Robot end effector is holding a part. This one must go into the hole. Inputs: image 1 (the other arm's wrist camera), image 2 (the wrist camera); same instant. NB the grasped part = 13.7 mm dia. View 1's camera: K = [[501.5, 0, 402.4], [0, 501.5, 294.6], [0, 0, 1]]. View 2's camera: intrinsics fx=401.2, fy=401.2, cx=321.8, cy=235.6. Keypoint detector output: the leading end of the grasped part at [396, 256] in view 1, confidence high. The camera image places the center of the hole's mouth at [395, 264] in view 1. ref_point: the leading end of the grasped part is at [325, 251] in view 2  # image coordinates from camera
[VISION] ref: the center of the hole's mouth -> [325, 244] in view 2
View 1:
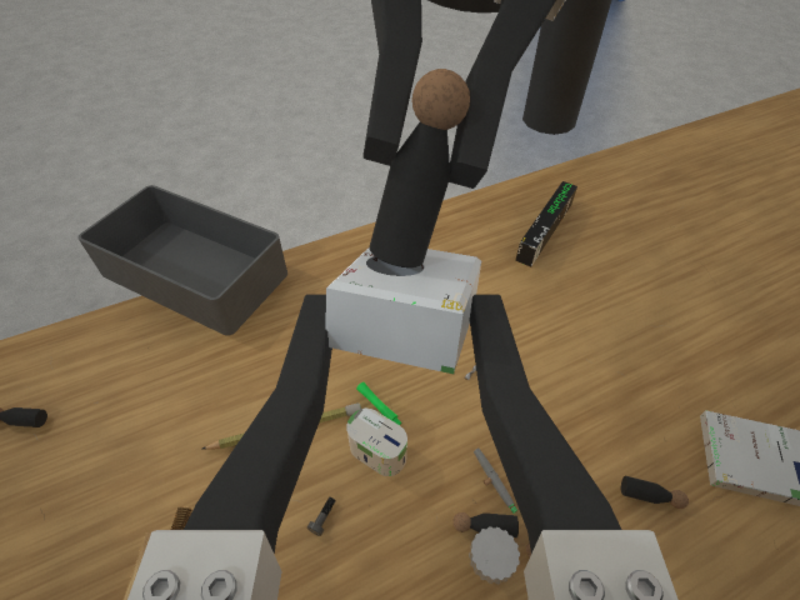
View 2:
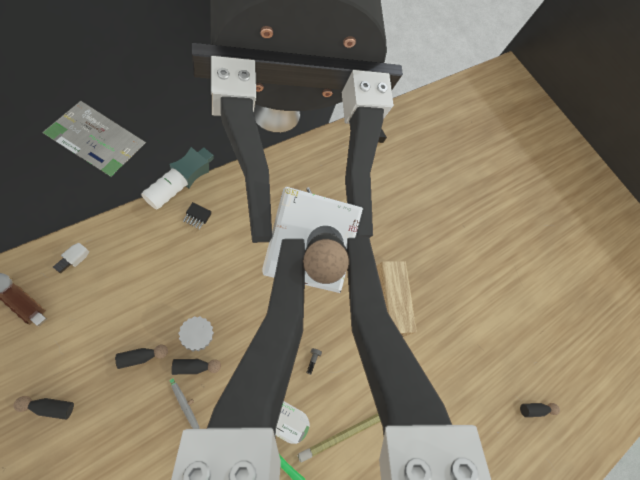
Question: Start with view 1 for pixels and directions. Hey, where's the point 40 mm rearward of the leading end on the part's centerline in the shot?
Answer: [445, 83]

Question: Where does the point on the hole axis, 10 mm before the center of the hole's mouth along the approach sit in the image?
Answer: [398, 224]

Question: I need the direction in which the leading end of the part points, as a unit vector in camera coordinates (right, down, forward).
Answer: [-0.27, 0.87, 0.42]

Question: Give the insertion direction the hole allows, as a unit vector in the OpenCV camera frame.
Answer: [-0.09, 0.91, 0.42]

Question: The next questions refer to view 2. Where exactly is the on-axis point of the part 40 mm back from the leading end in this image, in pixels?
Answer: [326, 263]

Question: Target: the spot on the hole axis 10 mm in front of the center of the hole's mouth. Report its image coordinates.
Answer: [330, 246]

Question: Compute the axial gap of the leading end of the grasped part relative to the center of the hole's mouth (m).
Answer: 0.0013 m

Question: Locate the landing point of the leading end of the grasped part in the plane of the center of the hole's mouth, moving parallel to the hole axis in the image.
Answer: [325, 250]

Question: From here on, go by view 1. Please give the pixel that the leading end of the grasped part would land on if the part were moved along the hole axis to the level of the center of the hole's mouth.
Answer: [395, 261]

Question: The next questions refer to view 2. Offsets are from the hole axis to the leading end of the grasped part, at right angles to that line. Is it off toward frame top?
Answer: No

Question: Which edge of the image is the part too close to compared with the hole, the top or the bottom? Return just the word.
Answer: bottom

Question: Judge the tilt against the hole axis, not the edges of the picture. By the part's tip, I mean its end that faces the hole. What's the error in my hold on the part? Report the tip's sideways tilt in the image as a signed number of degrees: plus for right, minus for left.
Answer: 10°

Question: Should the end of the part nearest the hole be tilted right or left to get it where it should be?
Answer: left
